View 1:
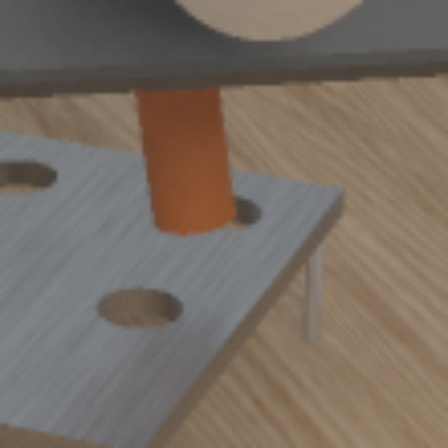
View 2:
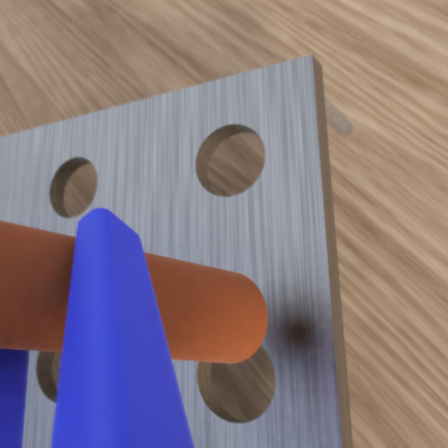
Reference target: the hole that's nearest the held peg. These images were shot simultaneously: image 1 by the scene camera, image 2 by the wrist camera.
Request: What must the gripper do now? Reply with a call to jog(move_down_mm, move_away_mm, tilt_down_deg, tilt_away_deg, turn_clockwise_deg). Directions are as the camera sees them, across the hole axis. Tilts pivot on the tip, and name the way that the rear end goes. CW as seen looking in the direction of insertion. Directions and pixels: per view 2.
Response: jog(13.5, 7.5, -2, -9, 0)

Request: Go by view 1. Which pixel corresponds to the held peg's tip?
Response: [194, 217]

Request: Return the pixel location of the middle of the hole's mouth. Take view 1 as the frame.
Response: [140, 308]

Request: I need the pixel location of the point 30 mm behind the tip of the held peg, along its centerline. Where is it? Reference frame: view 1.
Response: [178, 102]

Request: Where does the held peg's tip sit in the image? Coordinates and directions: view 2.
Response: [228, 316]

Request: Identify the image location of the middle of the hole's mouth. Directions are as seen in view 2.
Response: [234, 376]

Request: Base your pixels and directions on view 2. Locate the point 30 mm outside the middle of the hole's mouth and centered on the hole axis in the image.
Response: [171, 372]

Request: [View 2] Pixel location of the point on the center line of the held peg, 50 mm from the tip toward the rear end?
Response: [59, 292]

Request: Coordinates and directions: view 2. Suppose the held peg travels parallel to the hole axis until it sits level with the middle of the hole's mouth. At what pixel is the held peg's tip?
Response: [265, 324]

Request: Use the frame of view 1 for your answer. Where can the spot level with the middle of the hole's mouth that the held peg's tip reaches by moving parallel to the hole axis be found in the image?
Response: [192, 292]

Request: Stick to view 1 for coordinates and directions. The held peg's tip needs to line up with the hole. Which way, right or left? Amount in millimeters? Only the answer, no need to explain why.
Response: left, 12.6 mm

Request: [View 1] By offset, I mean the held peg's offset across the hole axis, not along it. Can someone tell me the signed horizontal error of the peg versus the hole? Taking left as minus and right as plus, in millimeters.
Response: +12.6 mm
